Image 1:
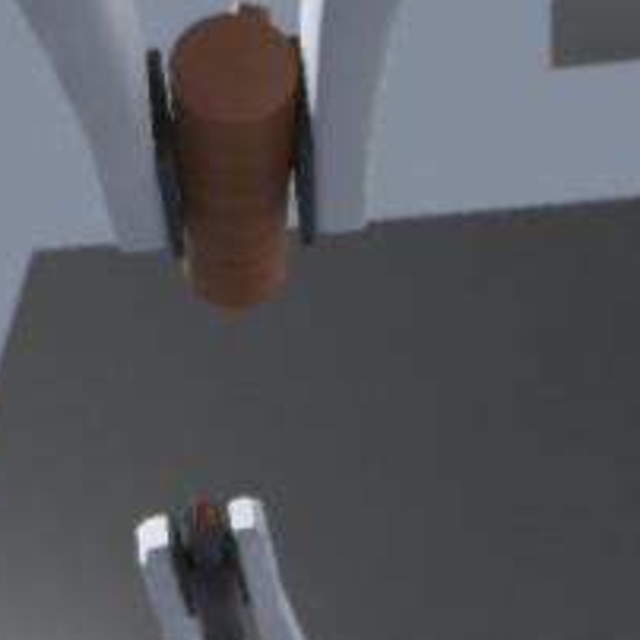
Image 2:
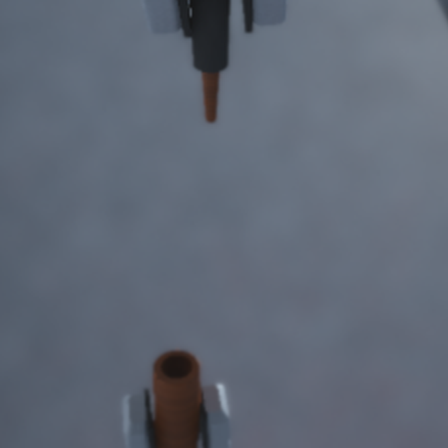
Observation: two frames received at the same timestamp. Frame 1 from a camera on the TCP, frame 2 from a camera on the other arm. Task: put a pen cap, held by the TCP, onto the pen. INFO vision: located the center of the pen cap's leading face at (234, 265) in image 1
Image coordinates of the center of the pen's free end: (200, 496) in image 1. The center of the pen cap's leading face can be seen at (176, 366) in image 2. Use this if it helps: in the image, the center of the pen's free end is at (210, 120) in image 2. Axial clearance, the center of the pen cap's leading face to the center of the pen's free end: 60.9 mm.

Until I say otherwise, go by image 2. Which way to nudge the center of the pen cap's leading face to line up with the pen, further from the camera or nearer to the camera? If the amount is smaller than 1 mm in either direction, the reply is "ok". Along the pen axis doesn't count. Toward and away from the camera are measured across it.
nearer
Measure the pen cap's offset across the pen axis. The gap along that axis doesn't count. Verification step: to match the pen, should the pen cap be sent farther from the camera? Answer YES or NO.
NO
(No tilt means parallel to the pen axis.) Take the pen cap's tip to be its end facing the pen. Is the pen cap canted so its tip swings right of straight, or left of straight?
Right
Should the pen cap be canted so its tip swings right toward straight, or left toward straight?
Left
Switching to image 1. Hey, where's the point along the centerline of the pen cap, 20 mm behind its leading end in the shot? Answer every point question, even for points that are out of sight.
(233, 146)
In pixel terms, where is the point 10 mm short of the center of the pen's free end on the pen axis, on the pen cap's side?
(196, 472)
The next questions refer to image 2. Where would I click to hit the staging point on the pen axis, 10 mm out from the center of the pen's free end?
(211, 170)
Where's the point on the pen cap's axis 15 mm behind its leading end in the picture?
(176, 412)
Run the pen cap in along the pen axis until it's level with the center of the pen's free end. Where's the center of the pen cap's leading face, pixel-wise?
(165, 116)
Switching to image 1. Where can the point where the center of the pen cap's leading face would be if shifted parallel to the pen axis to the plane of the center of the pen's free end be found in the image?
(247, 478)
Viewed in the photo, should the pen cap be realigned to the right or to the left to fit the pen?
Left
